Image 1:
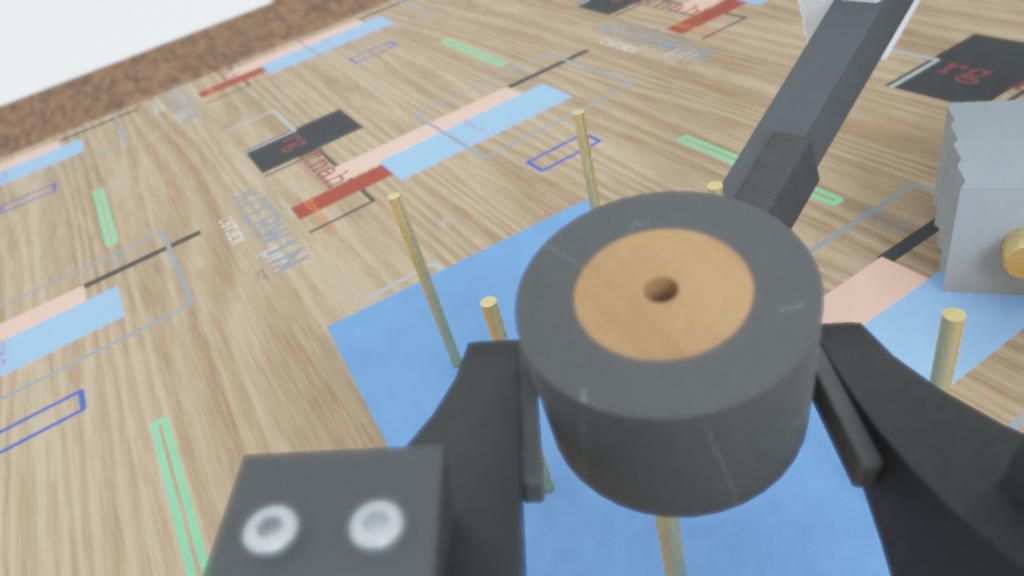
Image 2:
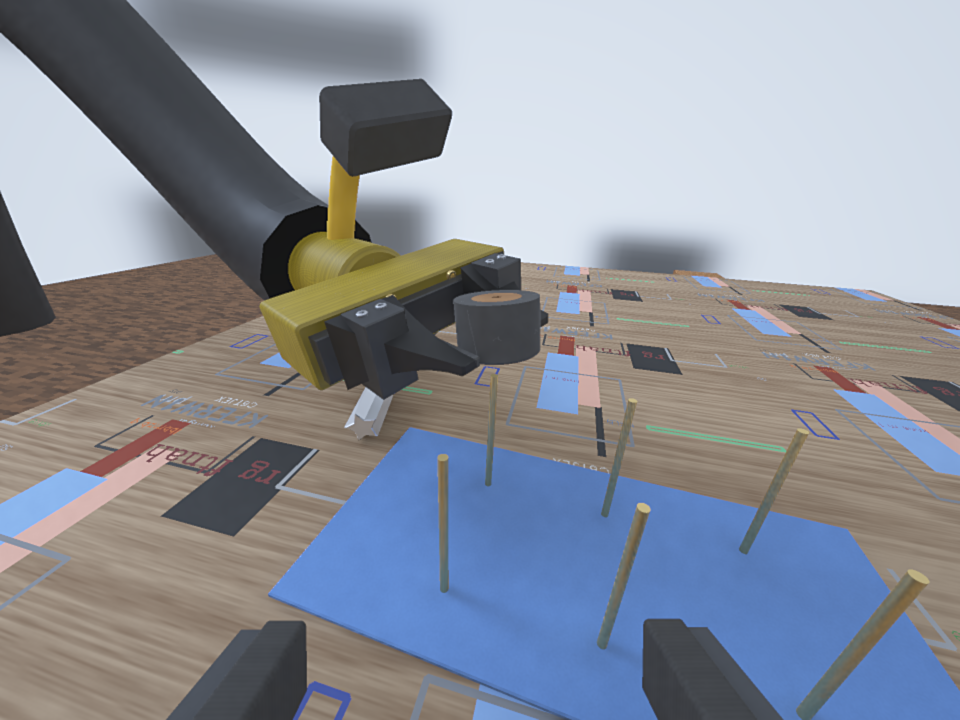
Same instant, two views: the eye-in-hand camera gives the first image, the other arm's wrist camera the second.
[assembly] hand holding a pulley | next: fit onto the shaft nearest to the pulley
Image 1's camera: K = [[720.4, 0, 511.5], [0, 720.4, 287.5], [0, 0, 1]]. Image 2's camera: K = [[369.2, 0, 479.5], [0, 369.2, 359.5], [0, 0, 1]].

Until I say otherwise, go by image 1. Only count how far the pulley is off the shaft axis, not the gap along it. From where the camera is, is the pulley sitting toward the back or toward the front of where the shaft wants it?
back

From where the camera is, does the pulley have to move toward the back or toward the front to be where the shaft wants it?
front

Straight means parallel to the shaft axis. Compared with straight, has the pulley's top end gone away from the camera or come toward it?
Toward

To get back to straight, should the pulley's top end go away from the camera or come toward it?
Away

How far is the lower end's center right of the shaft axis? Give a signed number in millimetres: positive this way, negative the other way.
+3.0

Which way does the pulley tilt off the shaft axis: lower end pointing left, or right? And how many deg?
0°

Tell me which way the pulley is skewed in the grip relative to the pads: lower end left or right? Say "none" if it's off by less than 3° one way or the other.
Right
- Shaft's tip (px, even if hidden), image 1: [663, 498]
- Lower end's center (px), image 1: [673, 401]
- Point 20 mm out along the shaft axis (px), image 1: [648, 398]
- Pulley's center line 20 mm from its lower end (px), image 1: [661, 297]
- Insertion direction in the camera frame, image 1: [0.22, 0.77, 0.60]
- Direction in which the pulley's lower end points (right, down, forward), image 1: [0.22, 0.67, 0.71]
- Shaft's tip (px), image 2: [494, 375]
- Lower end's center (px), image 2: [499, 351]
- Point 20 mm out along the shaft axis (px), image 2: [497, 331]
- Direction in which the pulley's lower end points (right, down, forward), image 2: [0.06, 0.94, 0.33]
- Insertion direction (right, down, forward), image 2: [-0.03, 0.90, 0.43]
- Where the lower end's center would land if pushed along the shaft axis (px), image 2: [497, 382]
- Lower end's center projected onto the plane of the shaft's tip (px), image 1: [681, 466]

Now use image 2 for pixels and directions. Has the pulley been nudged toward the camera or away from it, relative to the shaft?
Toward it

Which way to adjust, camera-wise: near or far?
Far.

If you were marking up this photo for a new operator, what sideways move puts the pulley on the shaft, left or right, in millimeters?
Left, 1.3 mm
